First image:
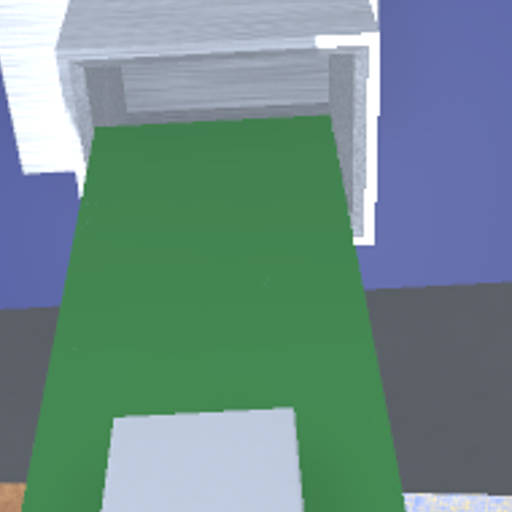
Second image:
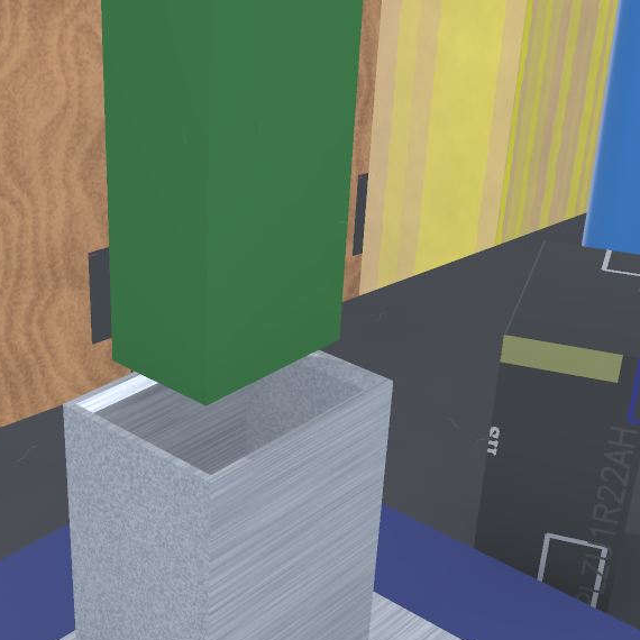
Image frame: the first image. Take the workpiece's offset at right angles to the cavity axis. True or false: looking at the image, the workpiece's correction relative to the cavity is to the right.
True
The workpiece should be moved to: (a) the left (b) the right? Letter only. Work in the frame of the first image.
b
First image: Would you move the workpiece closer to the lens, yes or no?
Yes
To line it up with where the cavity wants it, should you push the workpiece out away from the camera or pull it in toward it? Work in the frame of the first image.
Pull in
